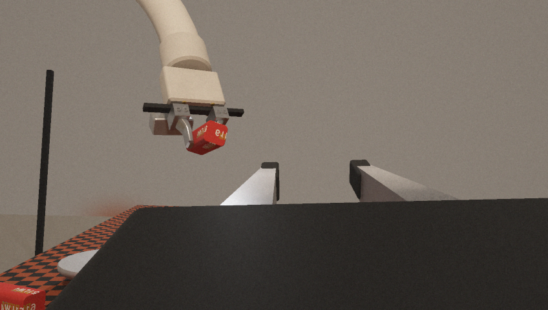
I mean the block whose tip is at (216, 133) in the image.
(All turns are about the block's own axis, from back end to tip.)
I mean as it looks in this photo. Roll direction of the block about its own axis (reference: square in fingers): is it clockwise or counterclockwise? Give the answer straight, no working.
clockwise

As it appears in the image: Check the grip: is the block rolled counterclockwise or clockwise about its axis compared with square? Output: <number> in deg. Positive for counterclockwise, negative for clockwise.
-18

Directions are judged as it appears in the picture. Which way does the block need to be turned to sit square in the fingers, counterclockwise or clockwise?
counterclockwise
